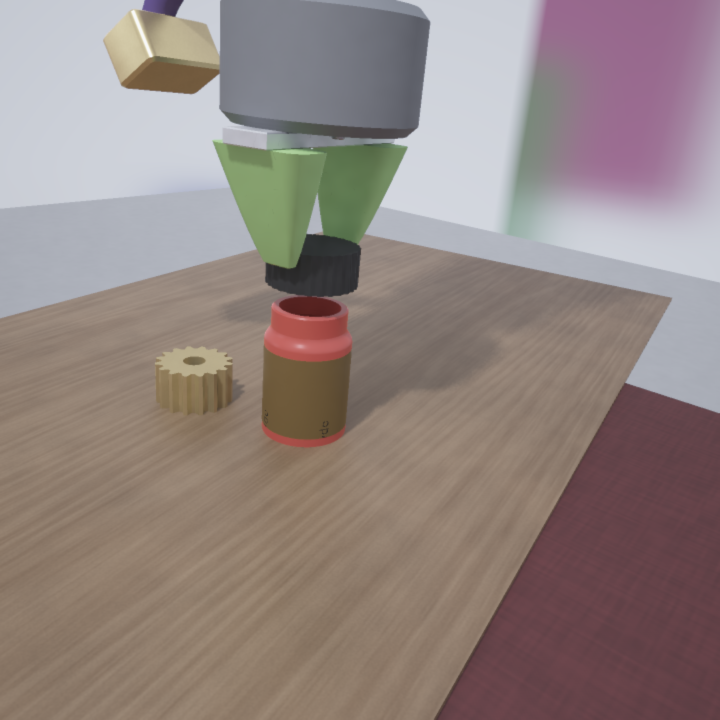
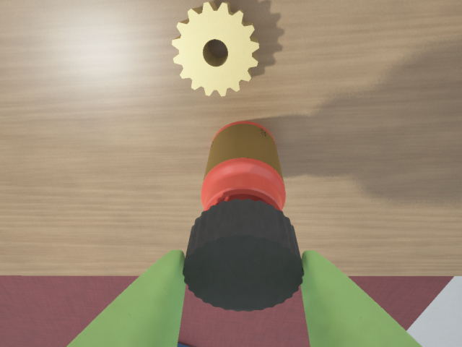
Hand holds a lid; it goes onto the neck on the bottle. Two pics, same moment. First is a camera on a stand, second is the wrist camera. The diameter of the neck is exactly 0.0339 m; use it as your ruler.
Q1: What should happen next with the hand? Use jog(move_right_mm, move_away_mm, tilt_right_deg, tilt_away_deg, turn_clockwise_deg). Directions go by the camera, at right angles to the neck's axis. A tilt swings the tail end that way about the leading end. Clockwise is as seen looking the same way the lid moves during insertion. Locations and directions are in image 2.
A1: jog(0.1, -0.1, -1, 0, 0)
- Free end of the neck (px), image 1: (310, 306)
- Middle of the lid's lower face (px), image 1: (311, 282)
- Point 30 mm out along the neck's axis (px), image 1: (314, 239)
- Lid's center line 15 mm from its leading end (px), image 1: (313, 248)
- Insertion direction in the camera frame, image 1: [-0.08, 0.92, 0.39]
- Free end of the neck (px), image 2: (242, 220)
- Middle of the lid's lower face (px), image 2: (242, 239)
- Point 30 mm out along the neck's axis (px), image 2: (242, 283)
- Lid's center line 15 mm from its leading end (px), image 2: (242, 272)
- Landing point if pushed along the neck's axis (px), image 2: (242, 220)
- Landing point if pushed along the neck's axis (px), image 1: (310, 306)
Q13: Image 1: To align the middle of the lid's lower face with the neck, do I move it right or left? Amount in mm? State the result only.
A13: 0.0 mm
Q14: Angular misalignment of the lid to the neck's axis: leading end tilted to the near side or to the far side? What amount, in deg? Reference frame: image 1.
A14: Near side, 0.5 degrees
